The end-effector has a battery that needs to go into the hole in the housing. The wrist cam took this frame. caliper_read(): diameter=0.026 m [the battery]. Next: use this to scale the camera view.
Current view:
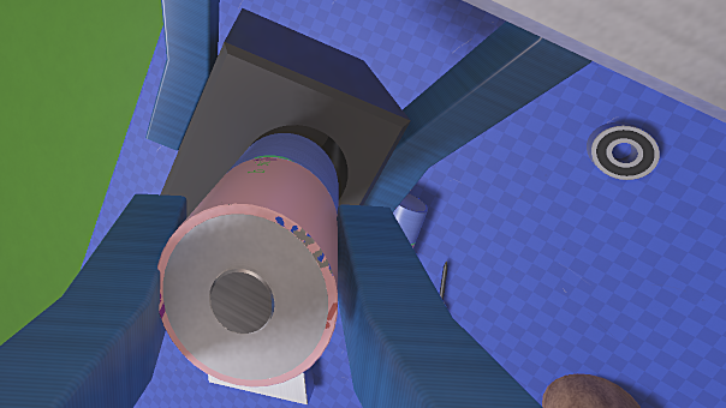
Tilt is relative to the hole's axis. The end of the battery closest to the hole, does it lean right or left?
It leans right.
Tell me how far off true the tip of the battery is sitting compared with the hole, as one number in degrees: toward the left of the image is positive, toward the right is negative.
-7°
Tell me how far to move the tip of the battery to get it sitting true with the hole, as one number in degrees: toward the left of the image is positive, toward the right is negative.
7°
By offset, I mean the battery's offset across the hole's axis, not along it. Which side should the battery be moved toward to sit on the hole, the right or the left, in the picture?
right
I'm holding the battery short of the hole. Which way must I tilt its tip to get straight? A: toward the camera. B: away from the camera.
A
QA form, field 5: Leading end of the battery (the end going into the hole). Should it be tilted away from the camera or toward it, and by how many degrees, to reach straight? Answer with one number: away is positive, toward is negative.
-13°
